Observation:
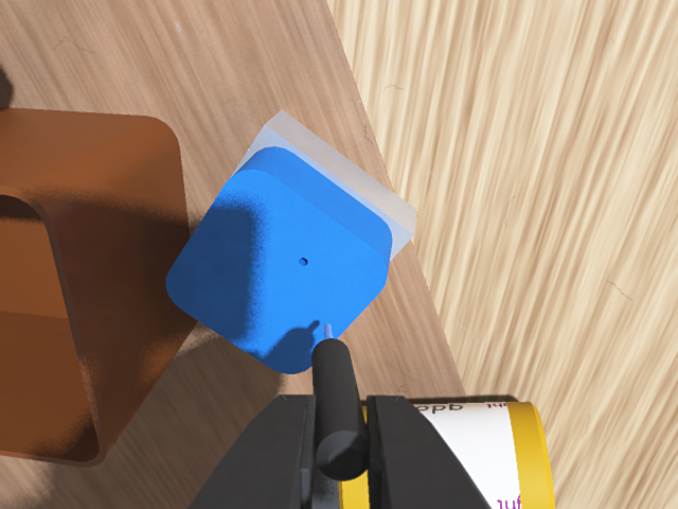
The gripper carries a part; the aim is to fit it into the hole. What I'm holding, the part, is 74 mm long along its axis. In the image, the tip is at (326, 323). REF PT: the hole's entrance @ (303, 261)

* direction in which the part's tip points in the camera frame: [-0.07, -0.21, 0.98]
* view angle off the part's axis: 19°
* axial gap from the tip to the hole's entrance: 8 mm
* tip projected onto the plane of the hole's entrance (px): (330, 308)
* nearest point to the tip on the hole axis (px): (297, 274)
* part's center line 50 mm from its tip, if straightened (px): (288, 446)
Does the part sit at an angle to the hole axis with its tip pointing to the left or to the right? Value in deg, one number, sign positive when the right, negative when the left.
-7
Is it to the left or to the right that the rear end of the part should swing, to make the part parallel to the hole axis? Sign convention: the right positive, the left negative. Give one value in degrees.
-7
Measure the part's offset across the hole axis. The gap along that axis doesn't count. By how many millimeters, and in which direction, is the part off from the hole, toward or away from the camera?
13 mm away from the camera
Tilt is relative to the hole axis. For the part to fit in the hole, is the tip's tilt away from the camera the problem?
Yes
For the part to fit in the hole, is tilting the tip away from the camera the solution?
No
